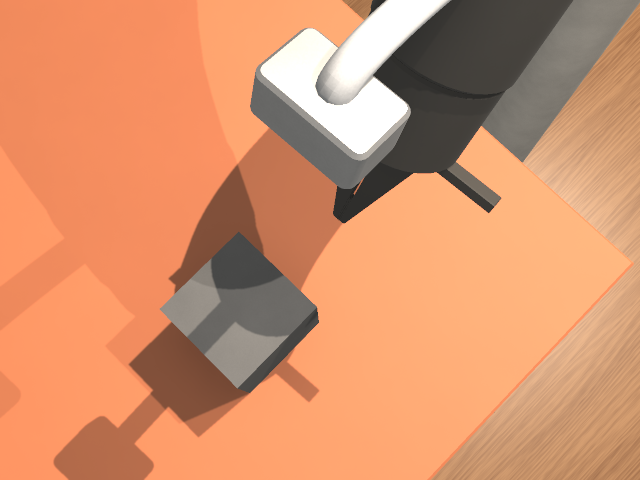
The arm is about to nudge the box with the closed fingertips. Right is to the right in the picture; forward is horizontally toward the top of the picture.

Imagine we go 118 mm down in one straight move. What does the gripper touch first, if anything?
Nothing
